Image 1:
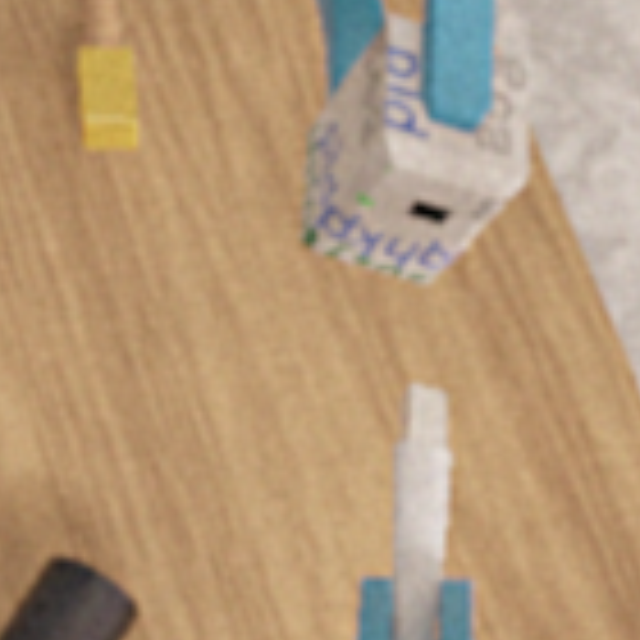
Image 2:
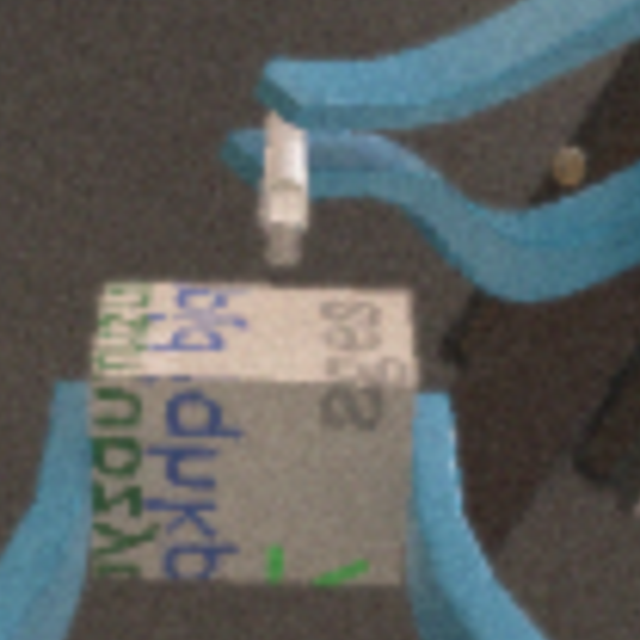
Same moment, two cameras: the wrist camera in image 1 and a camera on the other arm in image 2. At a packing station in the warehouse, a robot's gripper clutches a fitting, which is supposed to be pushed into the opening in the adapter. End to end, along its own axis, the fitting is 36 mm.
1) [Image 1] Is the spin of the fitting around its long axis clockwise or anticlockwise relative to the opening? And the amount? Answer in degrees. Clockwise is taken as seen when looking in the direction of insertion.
Can't tell exactly from this view: somewhere between 15.0° clockwise and 14.0° anticlockwise. A closer look or another angle would help.

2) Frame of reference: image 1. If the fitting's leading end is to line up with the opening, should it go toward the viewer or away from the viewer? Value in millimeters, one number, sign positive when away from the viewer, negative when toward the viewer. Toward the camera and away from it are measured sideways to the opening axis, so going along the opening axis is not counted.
-1.6

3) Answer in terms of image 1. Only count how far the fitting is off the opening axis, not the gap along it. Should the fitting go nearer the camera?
Yes

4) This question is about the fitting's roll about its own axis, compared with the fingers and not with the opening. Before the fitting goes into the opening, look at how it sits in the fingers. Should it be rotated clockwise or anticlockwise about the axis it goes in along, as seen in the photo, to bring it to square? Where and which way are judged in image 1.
It should be rotated anticlockwise.

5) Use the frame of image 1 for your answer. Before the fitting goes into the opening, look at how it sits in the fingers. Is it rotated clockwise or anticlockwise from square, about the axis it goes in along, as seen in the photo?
It's rotated clockwise from square.
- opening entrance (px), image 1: (429, 212)
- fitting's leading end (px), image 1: (424, 393)
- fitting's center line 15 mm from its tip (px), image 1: (418, 530)
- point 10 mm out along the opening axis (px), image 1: (426, 297)
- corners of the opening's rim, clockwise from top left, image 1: (417, 198), (455, 211), (441, 225), (404, 214)
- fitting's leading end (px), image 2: (284, 243)
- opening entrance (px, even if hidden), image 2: (300, 367)
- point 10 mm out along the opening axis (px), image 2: (300, 307)
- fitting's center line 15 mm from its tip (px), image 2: (284, 171)
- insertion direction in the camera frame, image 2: [-0.01, 0.51, -0.86]
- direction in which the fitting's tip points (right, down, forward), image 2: [-0.01, 0.51, -0.86]
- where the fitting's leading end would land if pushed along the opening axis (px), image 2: (282, 357)
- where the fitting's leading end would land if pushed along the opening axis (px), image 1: (430, 221)

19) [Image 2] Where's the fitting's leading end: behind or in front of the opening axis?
in front

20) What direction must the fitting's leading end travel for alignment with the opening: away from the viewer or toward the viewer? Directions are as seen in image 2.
away
